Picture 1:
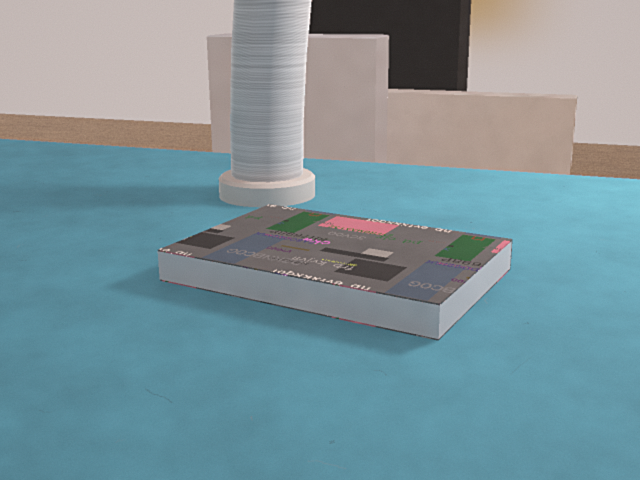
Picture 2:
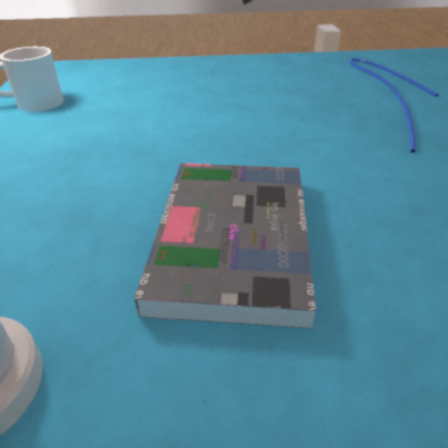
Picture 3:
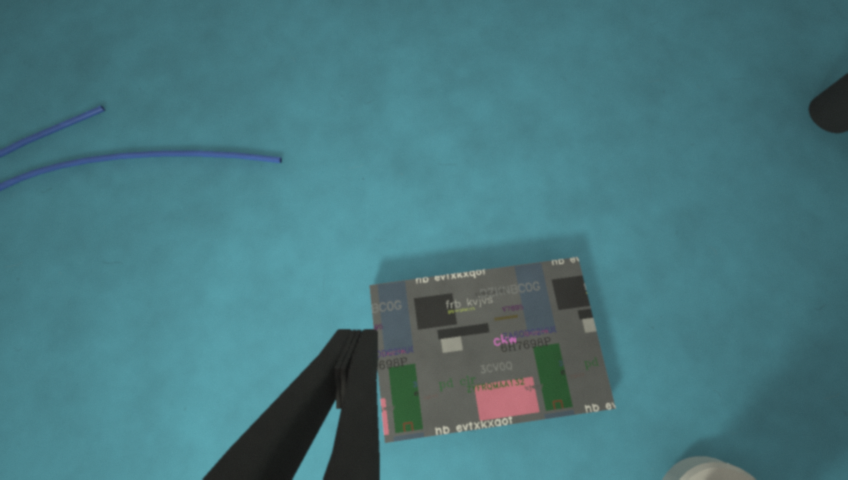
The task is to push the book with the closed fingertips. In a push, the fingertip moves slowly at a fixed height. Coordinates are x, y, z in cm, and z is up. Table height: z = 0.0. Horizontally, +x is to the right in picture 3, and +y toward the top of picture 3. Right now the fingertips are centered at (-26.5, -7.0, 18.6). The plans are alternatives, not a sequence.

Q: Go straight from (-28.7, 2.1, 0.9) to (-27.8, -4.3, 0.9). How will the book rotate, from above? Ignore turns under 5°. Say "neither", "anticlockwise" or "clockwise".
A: anticlockwise

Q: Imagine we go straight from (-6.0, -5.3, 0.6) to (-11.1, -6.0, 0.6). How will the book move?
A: It slides along with almost no turn.

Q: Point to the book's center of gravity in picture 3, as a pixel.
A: (485, 344)

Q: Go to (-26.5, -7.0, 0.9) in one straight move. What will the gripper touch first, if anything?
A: The book

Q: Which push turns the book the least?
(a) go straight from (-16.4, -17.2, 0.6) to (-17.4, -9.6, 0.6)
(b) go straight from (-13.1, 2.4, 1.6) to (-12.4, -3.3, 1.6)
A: (a)

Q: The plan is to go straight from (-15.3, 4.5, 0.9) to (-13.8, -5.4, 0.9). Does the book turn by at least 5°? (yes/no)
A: yes

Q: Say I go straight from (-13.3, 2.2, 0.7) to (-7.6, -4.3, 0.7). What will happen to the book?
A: It slides, and turns clockwise by about 30° (seen from above).

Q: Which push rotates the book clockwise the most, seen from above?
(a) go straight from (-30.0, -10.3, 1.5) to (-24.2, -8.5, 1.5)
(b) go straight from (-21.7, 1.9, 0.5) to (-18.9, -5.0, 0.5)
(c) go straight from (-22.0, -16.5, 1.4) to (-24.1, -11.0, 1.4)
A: (c)

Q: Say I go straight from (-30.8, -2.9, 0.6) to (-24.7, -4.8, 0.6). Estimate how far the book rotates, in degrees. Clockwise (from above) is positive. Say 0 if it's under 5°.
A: 0

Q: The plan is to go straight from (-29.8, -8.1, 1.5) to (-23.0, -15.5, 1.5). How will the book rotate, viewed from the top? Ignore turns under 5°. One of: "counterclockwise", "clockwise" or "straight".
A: counterclockwise
